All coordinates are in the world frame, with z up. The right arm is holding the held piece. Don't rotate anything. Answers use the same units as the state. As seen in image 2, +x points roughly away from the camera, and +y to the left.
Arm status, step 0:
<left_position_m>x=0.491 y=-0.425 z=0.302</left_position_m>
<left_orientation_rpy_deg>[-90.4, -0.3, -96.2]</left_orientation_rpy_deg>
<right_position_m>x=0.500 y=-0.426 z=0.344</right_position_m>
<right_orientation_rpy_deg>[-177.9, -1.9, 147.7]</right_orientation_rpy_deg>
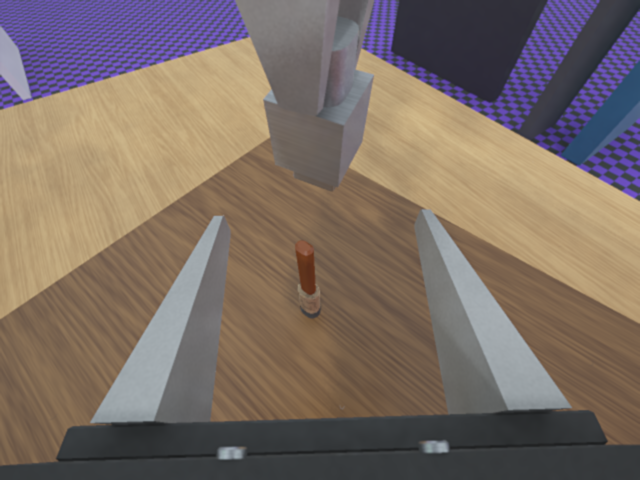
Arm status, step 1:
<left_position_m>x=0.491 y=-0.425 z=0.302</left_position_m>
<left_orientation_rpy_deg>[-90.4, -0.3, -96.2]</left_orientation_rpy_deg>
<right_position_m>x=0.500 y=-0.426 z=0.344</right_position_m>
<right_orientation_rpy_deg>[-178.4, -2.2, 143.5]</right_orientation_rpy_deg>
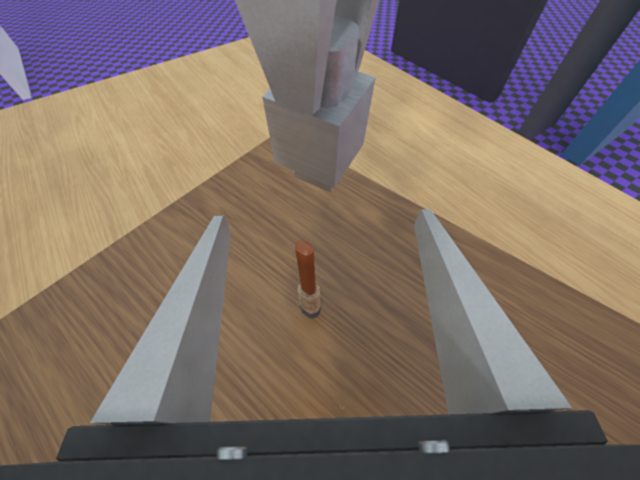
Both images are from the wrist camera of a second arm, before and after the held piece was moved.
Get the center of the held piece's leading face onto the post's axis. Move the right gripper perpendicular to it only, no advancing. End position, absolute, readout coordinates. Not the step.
x=0.508 y=-0.418 z=0.344
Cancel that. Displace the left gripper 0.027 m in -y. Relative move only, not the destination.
x=0.000 y=-0.027 z=0.000
